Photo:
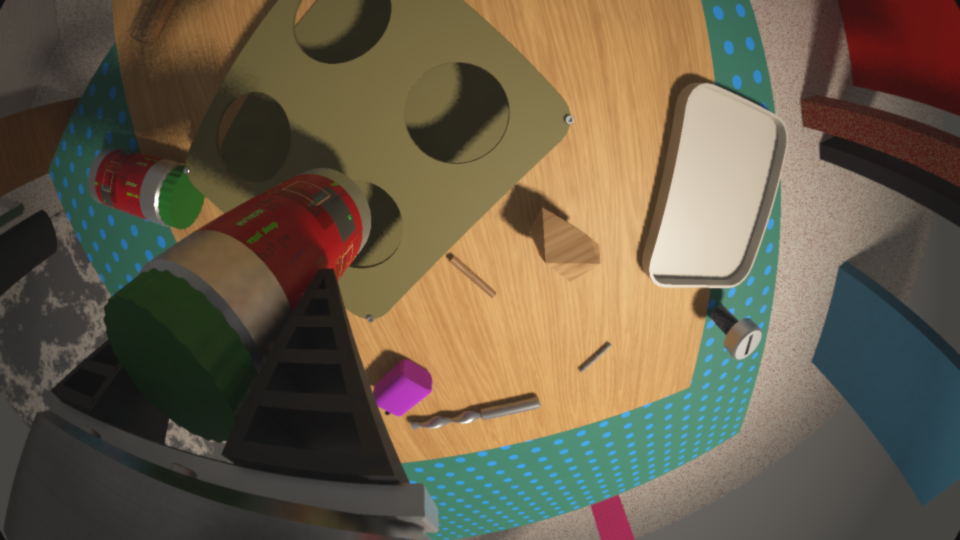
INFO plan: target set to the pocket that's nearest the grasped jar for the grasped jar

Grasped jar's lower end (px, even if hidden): (326, 215)
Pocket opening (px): (356, 226)
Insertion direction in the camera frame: [-0.08, -0.47, 0.88]
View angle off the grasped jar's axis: 31 deg
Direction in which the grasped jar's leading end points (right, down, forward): [0.00, -0.46, 0.89]
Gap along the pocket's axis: 24.2 mm
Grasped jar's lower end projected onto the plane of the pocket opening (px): (341, 200)
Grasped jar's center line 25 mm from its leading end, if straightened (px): (306, 236)
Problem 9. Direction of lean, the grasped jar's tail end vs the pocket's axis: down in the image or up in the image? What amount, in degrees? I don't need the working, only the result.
1 deg up
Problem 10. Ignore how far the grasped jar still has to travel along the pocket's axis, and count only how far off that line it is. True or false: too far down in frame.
False
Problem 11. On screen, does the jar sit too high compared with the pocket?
Yes
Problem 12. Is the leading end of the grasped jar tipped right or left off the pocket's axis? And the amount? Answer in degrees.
5 deg right
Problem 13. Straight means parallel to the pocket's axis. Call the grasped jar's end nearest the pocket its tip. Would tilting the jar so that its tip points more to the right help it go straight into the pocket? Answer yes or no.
no
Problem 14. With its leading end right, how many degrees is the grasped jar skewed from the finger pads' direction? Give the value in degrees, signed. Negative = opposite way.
5
